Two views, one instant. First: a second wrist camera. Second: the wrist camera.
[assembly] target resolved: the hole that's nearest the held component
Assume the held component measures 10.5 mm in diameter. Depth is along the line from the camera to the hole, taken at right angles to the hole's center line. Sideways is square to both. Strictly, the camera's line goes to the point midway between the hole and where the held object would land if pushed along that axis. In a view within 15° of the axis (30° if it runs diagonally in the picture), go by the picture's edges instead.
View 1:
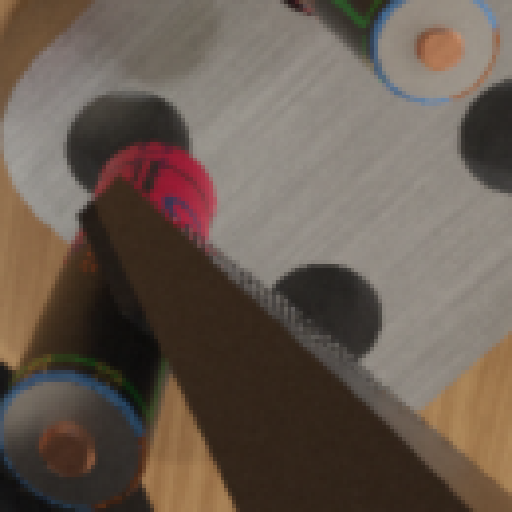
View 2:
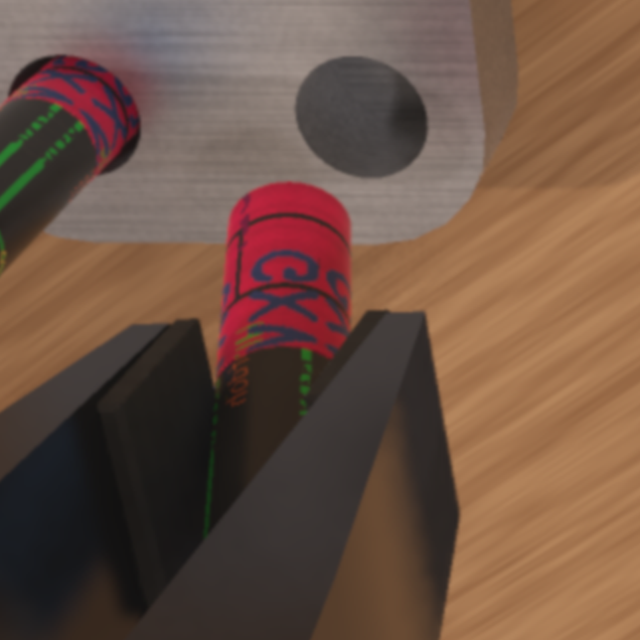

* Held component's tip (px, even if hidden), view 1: (157, 194)
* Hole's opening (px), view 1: (127, 147)
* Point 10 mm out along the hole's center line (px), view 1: (146, 185)
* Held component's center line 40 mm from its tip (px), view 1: (79, 414)
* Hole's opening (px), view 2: (361, 118)
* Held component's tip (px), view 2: (290, 225)
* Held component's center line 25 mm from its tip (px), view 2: (281, 420)
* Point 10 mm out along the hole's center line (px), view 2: (331, 161)
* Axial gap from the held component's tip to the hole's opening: 19 mm
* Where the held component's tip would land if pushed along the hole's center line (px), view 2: (350, 140)
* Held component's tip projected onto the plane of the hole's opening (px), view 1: (121, 123)
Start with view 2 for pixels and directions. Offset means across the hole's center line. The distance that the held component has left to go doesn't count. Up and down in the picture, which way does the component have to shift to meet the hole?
Up
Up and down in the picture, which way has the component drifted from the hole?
Down
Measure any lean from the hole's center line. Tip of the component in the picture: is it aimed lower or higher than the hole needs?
higher
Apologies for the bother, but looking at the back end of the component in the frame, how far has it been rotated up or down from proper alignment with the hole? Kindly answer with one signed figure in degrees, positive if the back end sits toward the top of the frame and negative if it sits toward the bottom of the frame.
-13°
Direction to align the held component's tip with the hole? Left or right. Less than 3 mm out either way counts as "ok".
ok
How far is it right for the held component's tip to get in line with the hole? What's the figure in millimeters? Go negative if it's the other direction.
1
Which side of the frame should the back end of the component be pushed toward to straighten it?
Left
